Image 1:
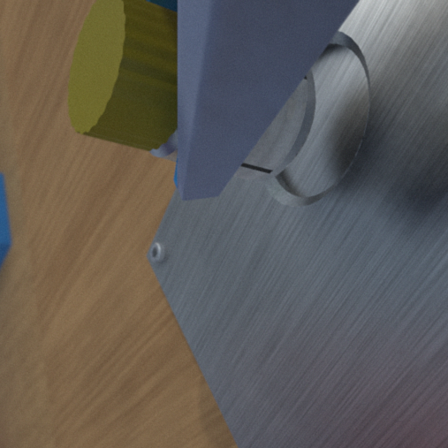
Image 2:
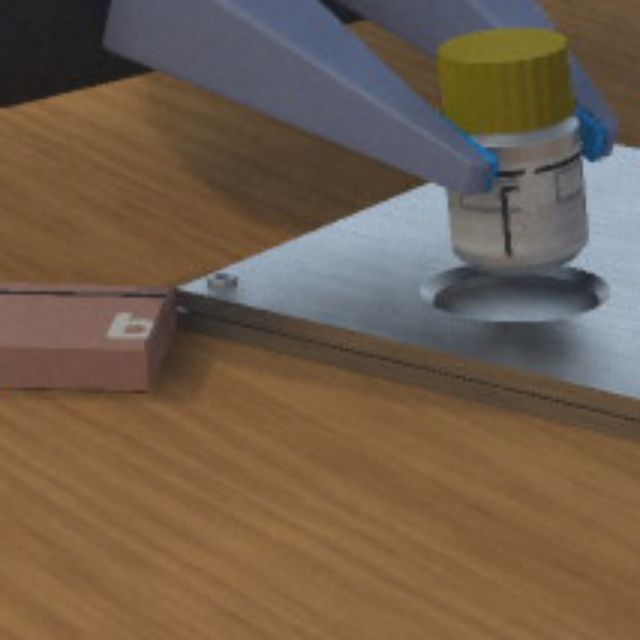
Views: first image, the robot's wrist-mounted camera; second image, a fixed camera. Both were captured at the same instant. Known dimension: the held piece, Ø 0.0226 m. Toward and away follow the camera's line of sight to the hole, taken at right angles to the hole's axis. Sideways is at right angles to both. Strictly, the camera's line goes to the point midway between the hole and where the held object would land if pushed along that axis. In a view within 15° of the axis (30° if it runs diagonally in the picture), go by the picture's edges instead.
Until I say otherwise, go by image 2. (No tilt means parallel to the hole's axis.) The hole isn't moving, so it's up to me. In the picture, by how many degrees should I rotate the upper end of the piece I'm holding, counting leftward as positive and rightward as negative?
-4.1°
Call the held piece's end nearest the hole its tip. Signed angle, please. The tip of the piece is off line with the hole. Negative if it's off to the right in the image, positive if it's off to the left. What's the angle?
-4.1°
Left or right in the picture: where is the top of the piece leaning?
Left
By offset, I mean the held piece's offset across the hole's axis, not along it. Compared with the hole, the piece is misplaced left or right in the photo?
Right
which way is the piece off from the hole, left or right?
right
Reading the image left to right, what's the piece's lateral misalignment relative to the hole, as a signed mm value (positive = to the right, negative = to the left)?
+1.0 mm
